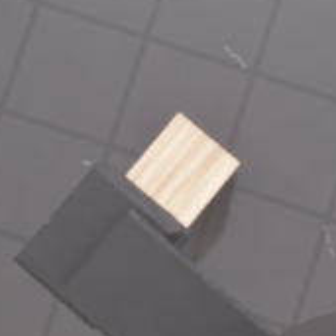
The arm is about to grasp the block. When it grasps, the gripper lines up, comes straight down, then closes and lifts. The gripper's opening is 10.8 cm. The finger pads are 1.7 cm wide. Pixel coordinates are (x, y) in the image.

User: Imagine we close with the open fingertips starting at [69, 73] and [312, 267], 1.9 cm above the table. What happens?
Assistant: It's held firmly, and lifts cleanly.
